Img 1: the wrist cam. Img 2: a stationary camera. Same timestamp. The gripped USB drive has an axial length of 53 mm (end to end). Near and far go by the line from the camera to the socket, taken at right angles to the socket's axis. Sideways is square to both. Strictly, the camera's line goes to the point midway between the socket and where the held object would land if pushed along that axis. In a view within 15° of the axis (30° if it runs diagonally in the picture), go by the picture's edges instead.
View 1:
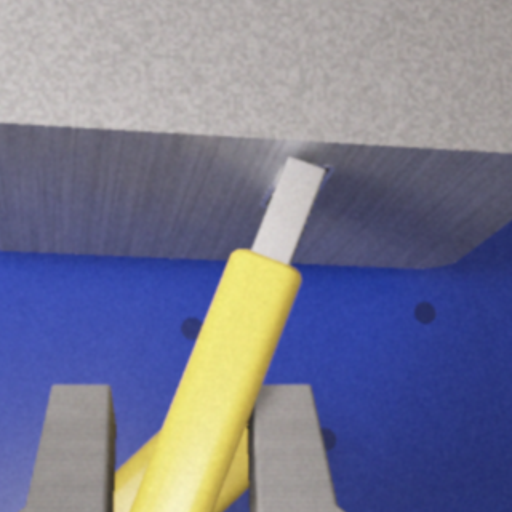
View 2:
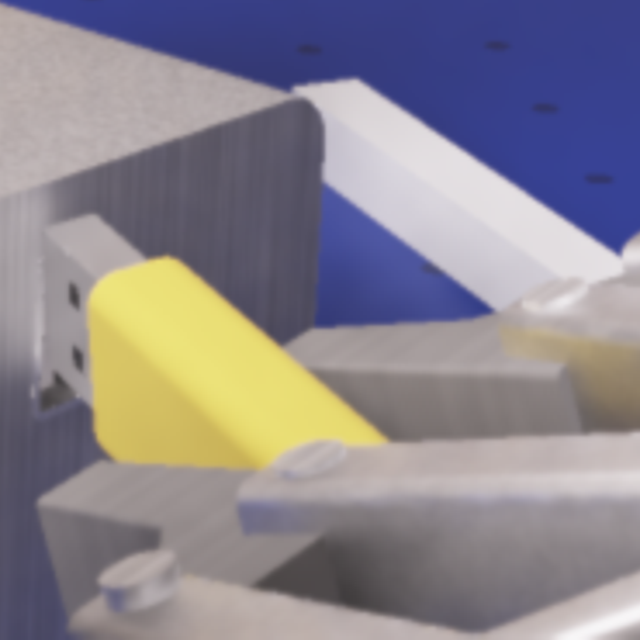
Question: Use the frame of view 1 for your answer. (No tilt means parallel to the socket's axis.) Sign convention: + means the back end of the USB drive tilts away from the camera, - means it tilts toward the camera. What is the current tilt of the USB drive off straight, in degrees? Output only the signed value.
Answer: -3

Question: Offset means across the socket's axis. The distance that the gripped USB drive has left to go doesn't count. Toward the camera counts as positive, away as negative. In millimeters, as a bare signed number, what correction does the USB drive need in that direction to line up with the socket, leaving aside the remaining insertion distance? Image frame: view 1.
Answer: -3.5

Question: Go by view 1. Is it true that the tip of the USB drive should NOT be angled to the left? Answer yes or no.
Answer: no

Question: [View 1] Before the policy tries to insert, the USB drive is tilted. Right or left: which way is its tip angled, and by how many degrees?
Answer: Right, 21 degrees

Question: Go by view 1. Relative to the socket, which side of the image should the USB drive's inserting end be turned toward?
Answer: Left

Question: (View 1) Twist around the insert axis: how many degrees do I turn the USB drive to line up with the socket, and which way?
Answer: 8°, clockwise

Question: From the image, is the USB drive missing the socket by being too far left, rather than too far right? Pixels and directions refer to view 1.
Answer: No
